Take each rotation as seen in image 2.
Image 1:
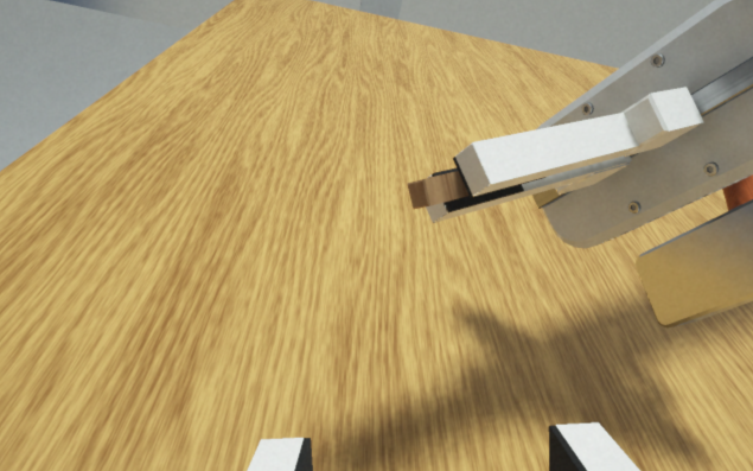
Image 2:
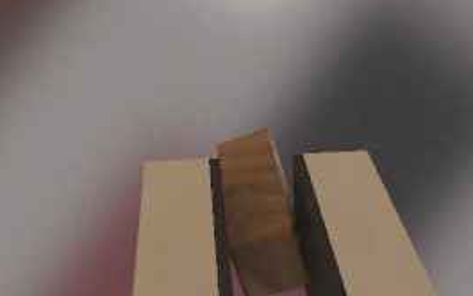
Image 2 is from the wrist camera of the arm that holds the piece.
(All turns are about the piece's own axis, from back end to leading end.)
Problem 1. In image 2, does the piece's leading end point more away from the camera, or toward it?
Away
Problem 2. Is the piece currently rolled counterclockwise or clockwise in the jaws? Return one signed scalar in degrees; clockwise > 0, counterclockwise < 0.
-16
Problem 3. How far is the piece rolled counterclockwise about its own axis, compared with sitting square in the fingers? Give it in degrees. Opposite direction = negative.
+16
